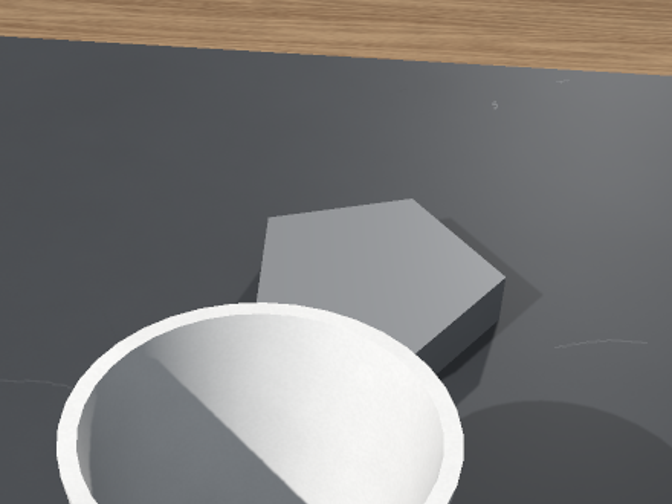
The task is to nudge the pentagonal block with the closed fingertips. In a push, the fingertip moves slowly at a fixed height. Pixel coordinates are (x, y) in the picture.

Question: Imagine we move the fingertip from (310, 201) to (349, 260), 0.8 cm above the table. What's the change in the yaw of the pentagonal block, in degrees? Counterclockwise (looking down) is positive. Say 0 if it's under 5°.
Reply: 0

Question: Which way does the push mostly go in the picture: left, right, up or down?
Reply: down
